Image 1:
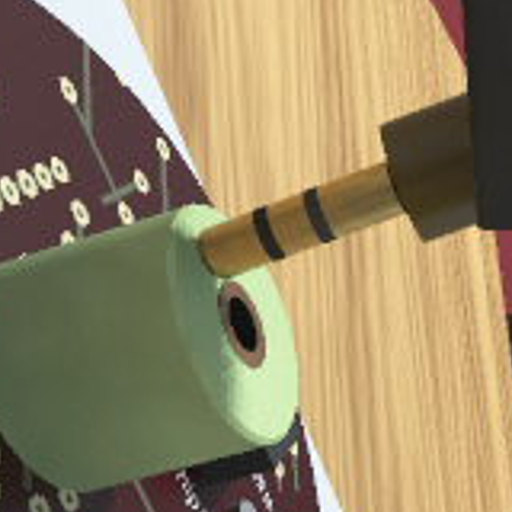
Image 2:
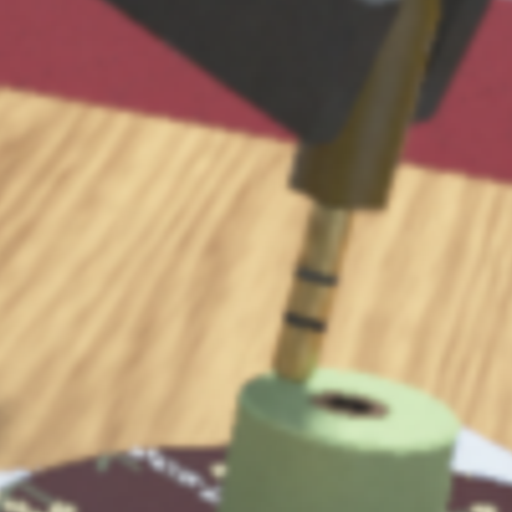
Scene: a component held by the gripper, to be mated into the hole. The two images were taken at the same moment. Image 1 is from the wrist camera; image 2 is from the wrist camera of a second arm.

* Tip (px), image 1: [206, 257]
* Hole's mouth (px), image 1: [242, 324]
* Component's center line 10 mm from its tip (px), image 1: [346, 205]
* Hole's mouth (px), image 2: [349, 405]
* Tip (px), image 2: [290, 378]
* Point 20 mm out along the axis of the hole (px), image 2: [396, 145]
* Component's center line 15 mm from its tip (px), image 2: [339, 185]
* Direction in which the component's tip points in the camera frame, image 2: [-0.23, 0.93, 0.27]
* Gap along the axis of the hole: 0.3 mm
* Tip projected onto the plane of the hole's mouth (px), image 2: [289, 383]
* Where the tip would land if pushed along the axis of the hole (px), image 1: [202, 258]
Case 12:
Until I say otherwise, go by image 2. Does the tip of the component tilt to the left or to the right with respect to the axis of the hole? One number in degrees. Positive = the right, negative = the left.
-4
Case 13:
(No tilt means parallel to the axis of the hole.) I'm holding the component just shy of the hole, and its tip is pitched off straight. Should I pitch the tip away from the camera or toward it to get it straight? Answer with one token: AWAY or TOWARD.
AWAY
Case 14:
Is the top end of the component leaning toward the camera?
No
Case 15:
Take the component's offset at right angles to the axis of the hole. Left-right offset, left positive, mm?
4.7 mm
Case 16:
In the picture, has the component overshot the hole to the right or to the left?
It has overshot to the left.
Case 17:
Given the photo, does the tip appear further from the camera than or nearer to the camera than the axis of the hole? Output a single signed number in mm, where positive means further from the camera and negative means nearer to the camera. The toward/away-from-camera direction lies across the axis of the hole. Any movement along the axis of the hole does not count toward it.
2.7
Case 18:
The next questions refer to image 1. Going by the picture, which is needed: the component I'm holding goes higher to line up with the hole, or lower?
lower
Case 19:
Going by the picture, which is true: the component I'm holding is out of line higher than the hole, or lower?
higher
